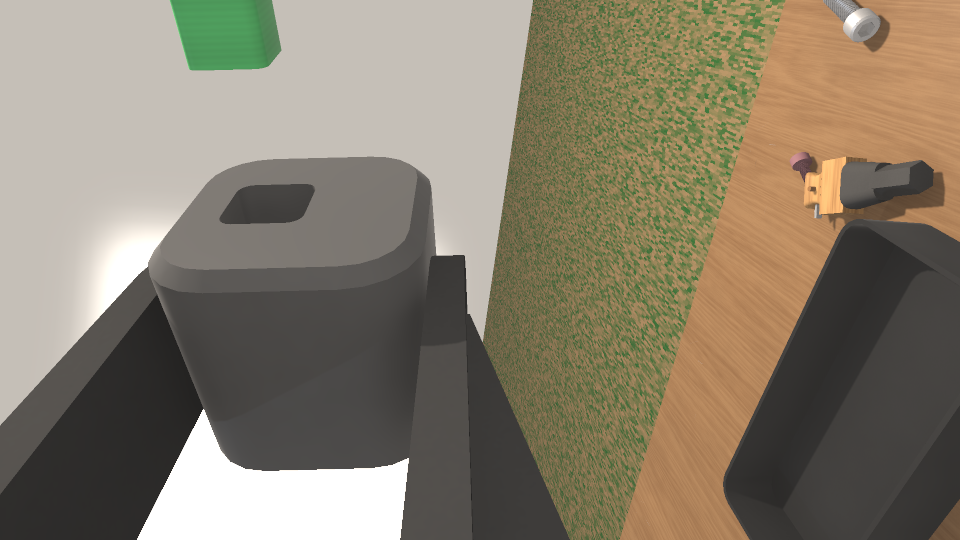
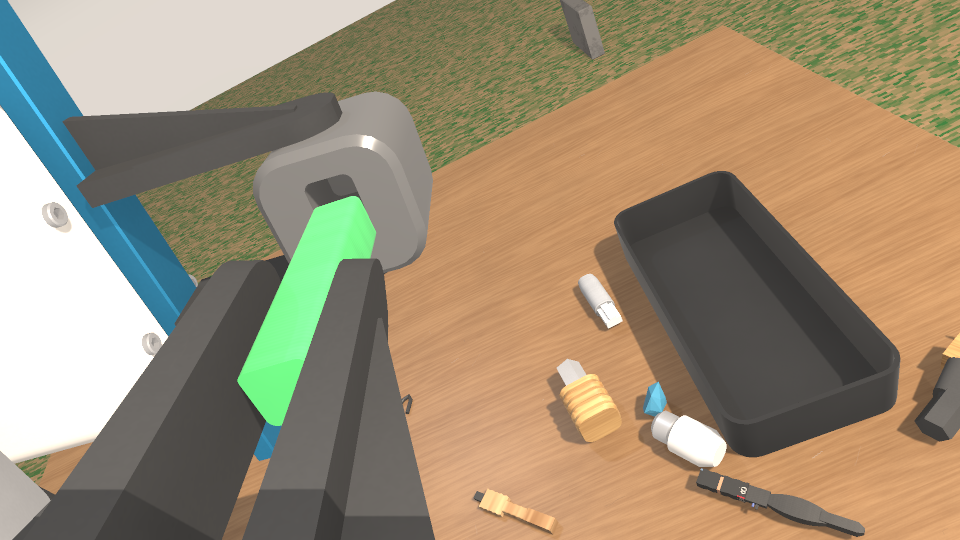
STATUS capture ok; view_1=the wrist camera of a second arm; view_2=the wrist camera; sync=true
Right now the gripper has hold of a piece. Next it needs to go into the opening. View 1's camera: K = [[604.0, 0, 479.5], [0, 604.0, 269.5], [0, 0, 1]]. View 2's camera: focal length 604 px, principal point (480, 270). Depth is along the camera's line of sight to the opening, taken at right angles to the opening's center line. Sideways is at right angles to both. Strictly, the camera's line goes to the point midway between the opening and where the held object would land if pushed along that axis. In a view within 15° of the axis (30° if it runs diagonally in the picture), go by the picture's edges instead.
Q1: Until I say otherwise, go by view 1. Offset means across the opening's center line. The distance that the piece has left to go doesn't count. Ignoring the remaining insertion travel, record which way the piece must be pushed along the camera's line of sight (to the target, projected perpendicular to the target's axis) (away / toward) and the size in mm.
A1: Toward, 5.8 mm

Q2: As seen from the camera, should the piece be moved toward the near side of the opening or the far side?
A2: near
